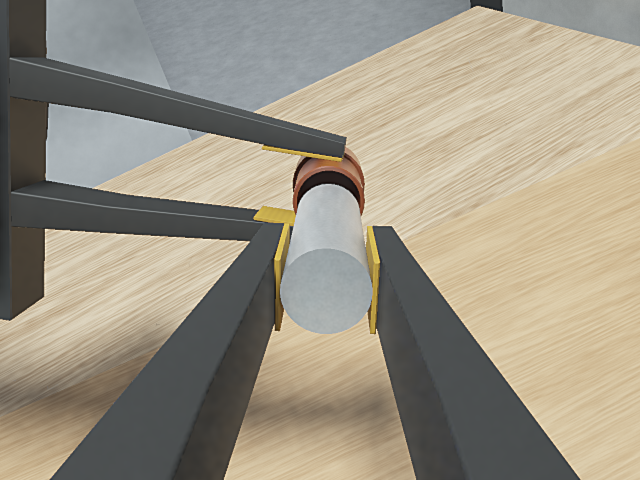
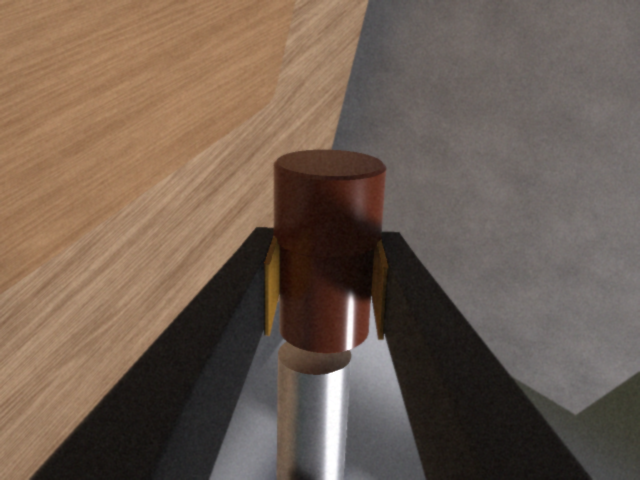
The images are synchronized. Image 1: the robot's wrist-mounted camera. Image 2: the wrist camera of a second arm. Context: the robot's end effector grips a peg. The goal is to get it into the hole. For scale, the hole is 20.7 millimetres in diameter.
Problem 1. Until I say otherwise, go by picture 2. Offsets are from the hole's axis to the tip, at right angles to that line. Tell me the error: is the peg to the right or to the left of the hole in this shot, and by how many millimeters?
To the left, 2.3 millimeters
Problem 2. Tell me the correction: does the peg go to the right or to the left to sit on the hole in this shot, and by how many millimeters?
To the right, 2.3 millimeters
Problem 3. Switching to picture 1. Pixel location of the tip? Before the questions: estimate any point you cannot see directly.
(328, 214)
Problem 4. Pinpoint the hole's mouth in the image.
(328, 202)
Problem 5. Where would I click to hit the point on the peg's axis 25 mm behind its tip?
(327, 238)
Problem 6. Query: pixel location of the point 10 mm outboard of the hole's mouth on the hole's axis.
(328, 209)
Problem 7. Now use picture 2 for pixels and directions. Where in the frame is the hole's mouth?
(324, 329)
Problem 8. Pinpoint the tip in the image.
(314, 353)
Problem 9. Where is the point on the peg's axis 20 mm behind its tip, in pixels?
(312, 415)
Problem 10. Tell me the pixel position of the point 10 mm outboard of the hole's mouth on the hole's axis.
(322, 362)
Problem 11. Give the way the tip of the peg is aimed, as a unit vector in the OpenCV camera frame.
[0.04, -0.93, -0.36]
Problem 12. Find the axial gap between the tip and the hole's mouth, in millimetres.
7.6
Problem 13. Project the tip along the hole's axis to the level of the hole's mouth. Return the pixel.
(315, 328)
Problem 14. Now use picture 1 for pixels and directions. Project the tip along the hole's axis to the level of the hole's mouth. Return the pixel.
(328, 208)
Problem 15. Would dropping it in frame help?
No
